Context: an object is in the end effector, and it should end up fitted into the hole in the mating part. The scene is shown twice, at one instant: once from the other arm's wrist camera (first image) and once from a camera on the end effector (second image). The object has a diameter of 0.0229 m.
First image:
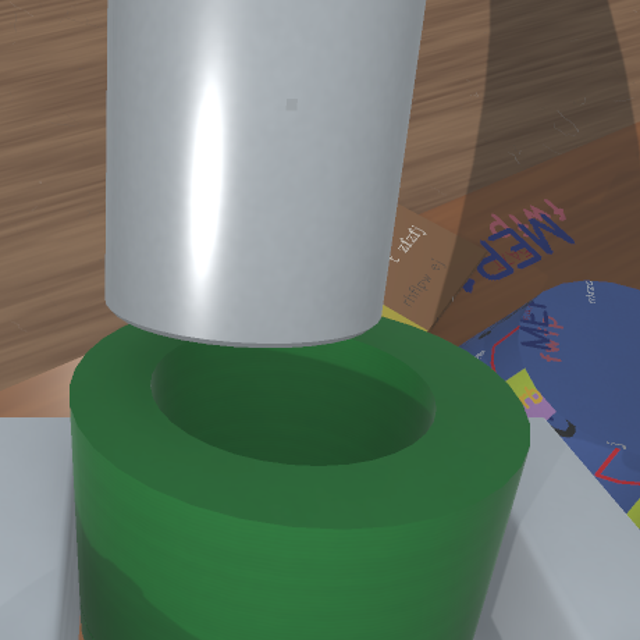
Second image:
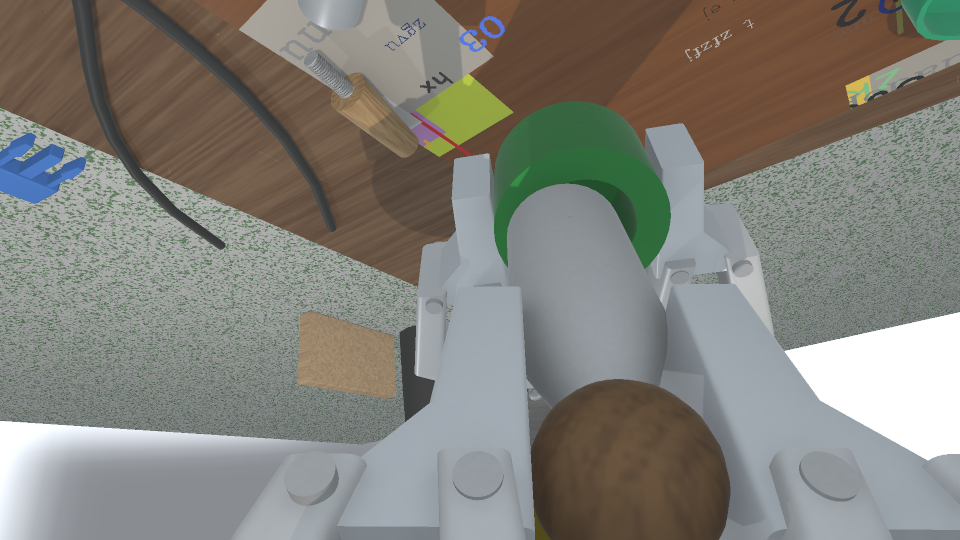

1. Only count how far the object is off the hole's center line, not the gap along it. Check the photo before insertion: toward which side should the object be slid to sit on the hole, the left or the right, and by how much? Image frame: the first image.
The right, 4.7 mm
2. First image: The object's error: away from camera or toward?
Away from the camera.
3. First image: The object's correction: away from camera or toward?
Toward the camera.
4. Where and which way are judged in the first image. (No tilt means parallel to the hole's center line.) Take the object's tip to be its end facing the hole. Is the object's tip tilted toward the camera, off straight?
Yes.
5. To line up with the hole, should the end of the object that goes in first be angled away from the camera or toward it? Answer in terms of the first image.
away
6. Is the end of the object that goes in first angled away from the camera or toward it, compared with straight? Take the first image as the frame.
toward
